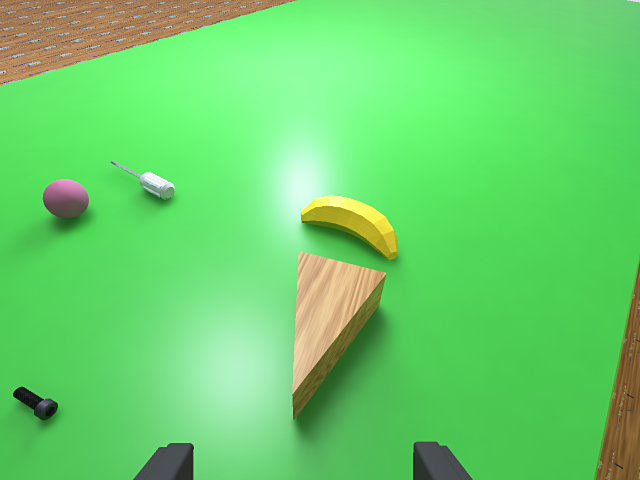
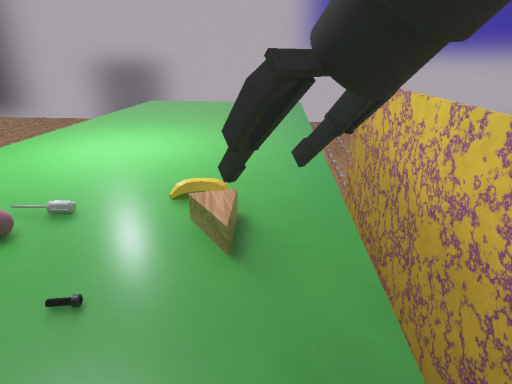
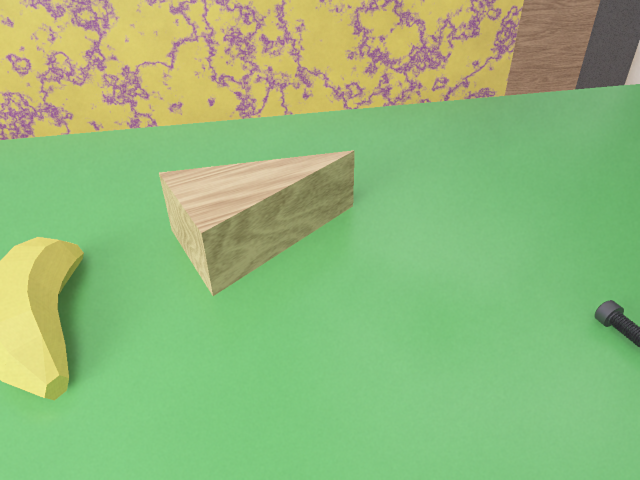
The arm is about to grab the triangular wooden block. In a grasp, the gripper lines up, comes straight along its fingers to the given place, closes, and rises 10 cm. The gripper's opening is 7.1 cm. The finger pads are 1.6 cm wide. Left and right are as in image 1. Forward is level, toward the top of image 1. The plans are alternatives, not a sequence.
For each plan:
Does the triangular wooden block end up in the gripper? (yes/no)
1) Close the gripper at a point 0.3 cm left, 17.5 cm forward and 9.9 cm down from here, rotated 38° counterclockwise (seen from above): no
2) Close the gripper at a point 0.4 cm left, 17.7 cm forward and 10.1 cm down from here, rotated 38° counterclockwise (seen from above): no
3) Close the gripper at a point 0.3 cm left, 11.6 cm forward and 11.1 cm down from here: yes
